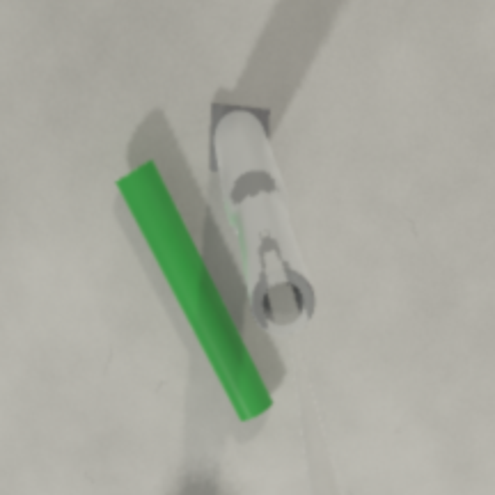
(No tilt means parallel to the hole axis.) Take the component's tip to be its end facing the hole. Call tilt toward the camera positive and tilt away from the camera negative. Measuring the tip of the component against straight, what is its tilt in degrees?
+18°

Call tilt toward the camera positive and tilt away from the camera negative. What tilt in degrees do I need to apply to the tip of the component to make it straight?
-18°
